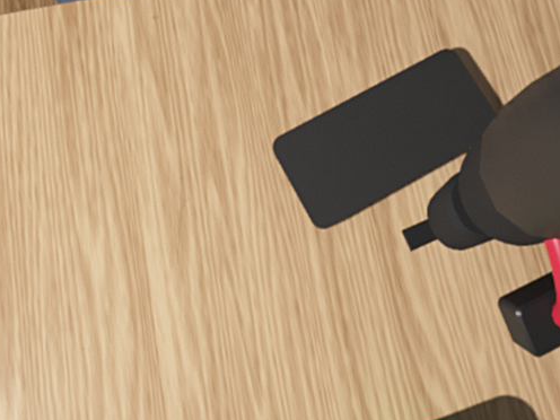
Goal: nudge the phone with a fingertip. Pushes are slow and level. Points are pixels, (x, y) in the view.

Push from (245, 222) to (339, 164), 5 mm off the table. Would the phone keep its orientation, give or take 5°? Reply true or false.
true
